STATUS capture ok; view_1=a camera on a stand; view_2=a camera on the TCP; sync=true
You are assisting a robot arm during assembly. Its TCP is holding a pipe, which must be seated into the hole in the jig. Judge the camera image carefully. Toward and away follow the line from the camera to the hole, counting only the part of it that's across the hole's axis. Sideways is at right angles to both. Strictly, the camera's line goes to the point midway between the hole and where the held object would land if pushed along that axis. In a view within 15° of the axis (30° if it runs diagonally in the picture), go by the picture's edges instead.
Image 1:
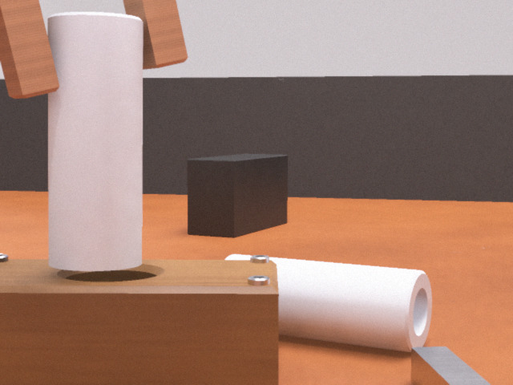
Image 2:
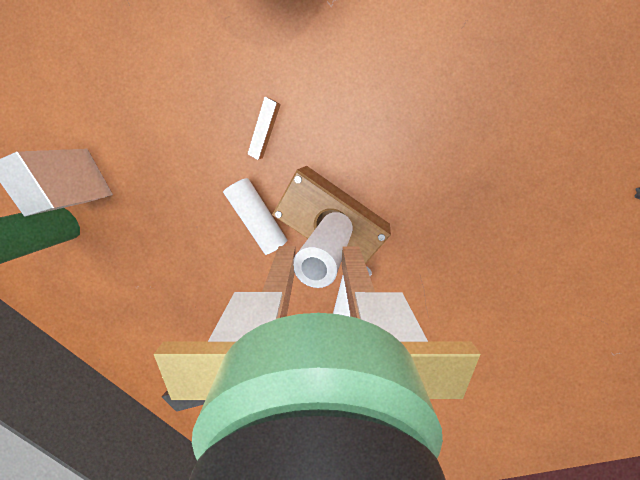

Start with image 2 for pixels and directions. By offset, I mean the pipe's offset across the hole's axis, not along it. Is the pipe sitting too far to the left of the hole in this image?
No
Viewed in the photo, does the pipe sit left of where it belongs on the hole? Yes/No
No
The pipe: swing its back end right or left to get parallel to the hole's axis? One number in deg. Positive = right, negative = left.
1
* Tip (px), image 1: [95, 263]
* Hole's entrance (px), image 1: [111, 271]
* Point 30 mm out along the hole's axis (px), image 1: [110, 171]
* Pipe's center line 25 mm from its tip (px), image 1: [95, 179]
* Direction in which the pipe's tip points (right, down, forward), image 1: [-0.01, 1.00, 0.07]
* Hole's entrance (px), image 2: [331, 226]
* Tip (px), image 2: [336, 227]
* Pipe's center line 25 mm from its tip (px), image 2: [330, 238]
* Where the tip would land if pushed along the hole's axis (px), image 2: [337, 226]
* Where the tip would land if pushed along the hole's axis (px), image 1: [95, 273]
